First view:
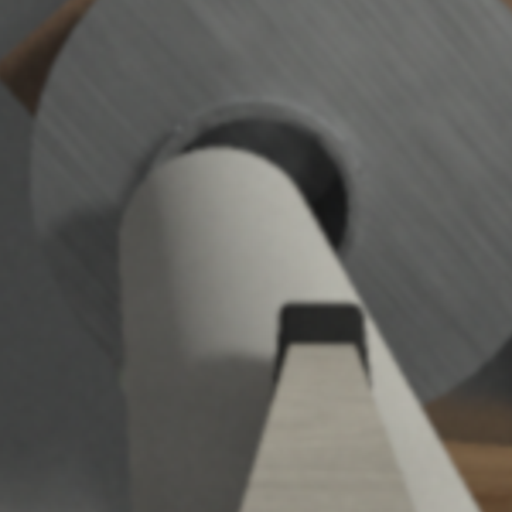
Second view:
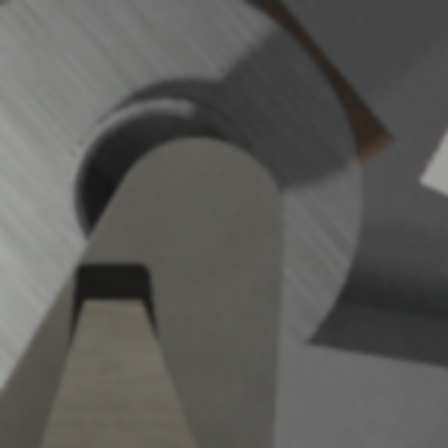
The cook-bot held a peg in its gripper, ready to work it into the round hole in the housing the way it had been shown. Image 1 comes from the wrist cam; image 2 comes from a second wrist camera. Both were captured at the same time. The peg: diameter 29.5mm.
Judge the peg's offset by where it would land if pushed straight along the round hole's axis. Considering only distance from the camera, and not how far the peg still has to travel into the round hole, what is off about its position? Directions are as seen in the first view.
It is too far from the camera
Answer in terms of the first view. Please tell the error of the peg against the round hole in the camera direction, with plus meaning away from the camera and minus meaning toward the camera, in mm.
+1 mm
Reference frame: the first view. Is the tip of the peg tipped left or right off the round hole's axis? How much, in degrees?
9.9 degrees left
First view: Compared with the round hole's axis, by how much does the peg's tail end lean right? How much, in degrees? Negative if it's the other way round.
9.9
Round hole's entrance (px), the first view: (254, 211)
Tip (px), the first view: (216, 241)
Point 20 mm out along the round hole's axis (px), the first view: (248, 251)
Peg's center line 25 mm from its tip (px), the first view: (233, 301)
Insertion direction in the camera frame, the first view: [0.00, -0.20, 0.98]
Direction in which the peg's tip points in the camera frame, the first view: [-0.17, -0.21, 0.96]
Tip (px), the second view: (199, 219)
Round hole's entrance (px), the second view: (164, 196)
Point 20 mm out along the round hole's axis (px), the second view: (170, 231)
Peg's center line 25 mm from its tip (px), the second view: (183, 270)
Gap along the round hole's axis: 15 mm
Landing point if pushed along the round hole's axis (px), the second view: (192, 194)
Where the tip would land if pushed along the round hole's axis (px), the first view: (223, 213)
